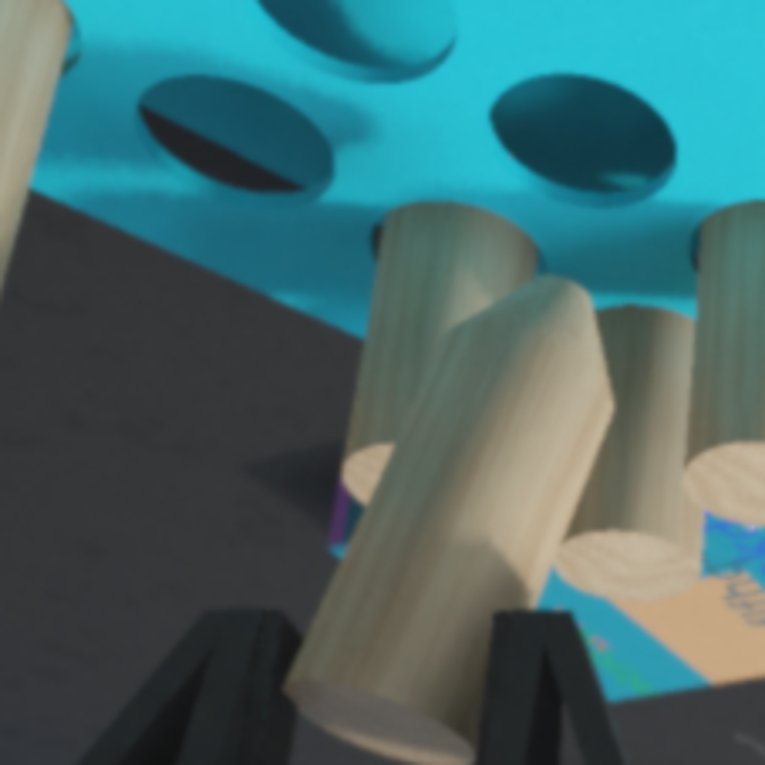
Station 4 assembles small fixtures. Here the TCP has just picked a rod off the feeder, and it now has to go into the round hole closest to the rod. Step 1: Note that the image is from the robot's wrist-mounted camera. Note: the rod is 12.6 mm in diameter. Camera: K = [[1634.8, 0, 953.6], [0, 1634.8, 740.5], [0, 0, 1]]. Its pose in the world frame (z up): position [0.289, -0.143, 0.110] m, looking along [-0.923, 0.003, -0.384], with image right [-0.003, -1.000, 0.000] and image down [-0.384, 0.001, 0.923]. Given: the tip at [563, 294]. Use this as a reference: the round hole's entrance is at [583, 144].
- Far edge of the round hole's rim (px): [576, 206]
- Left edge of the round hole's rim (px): [486, 125]
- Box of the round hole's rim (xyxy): [487, 73, 678, 207]
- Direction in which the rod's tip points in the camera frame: [0.25, -0.89, 0.37]
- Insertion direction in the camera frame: [0.00, -0.92, 0.38]
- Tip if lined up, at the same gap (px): [565, 300]
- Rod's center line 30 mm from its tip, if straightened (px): [522, 664]
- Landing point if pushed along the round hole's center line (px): [581, 137]
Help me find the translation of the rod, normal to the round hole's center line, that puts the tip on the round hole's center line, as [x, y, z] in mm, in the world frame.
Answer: [-0.7, 0.0, 0.0]
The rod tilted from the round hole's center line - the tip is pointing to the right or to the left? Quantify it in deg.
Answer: Right, 14 degrees
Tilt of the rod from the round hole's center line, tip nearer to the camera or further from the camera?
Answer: Nearer
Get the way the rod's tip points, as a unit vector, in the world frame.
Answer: [0.00, -0.25, -0.97]
